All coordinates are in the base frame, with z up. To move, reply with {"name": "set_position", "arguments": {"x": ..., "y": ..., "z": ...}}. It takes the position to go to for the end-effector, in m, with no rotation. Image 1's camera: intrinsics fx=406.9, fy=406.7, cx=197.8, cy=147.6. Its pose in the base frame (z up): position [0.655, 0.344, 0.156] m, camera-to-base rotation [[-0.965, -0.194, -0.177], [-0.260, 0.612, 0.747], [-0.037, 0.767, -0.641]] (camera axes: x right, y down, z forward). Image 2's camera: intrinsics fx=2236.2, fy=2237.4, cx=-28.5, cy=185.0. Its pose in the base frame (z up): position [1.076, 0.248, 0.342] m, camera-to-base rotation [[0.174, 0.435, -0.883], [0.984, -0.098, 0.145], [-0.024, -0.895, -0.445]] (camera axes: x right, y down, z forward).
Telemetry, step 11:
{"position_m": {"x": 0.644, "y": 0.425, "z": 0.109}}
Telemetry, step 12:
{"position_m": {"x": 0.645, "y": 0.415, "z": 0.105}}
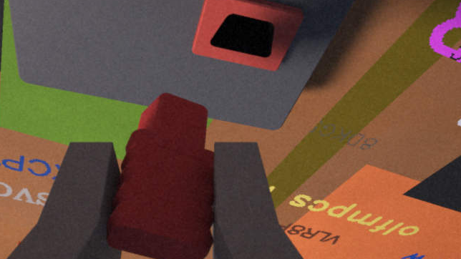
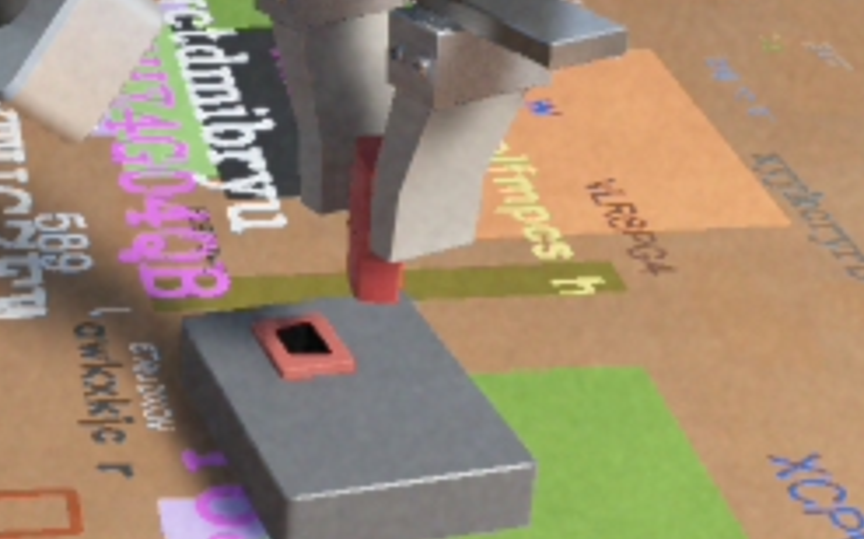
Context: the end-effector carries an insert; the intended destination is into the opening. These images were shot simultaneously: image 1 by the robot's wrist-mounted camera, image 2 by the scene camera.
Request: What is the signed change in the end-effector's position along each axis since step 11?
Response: {"x": 0.001, "y": -0.010, "z": -0.004}

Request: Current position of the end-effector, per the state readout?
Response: {"x": 0.645, "y": 0.415, "z": 0.105}

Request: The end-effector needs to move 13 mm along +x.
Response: {"name": "set_position", "arguments": {"x": 0.658, "y": 0.415, "z": 0.105}}
